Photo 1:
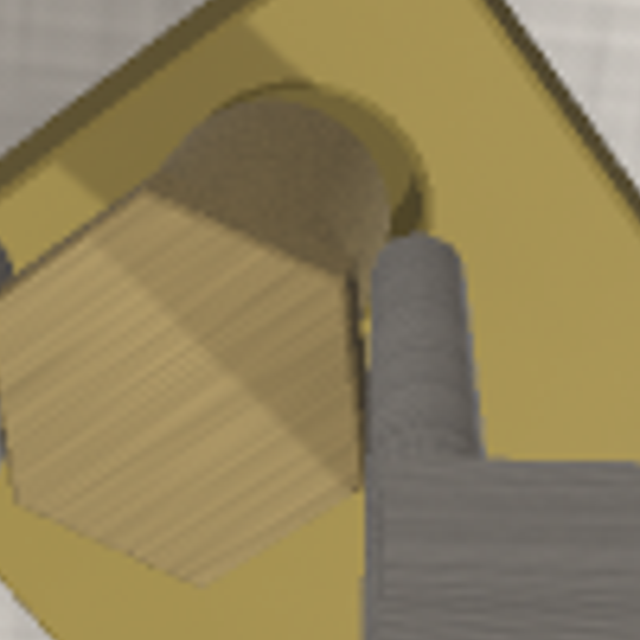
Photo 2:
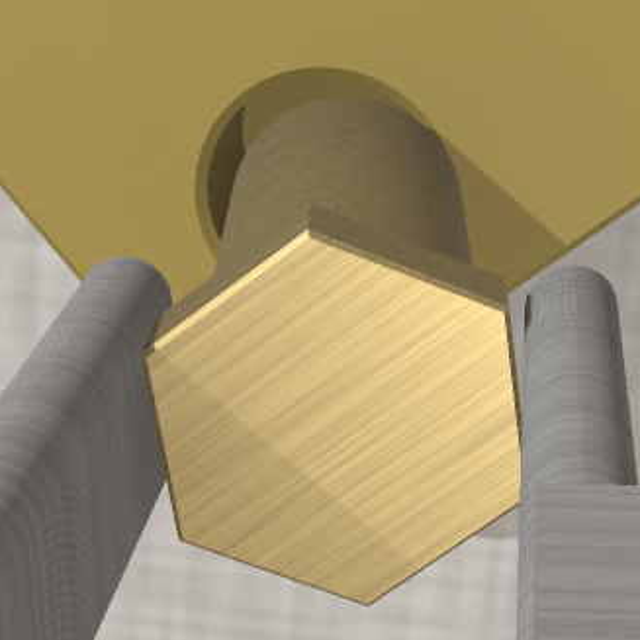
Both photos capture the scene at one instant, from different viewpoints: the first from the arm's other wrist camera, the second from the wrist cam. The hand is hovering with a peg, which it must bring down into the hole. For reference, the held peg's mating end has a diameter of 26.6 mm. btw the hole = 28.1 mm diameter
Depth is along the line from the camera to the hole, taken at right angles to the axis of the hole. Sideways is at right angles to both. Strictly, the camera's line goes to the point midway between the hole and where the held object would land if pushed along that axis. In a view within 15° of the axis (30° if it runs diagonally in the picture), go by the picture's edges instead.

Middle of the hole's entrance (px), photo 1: [299, 211]
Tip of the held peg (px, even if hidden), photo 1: [275, 210]
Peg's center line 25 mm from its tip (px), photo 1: [241, 273]
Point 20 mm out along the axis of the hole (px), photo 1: [291, 267]
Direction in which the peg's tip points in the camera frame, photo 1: [0.15, -0.34, 0.93]
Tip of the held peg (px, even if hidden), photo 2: [347, 204]
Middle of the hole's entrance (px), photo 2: [324, 197]
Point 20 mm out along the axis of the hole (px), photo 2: [304, 249]
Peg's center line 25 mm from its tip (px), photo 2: [344, 279]
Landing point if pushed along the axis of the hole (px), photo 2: [348, 201]
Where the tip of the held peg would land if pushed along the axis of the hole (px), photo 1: [275, 207]

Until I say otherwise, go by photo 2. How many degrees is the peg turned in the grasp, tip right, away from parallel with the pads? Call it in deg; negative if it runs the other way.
-5

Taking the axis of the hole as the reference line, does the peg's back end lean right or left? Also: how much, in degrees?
5° right

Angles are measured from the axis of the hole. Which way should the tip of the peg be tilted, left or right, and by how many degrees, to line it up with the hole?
Right, 5 degrees

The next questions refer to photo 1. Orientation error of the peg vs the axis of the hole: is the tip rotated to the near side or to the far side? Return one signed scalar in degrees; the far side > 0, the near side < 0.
1
